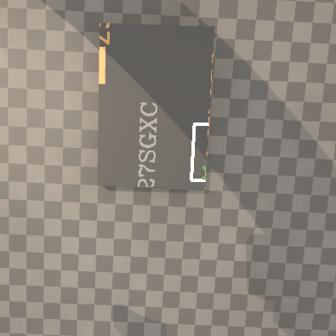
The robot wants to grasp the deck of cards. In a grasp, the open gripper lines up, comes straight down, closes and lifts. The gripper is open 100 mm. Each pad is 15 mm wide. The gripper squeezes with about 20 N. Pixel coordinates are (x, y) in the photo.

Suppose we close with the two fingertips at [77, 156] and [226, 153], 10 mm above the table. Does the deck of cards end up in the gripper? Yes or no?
Yes
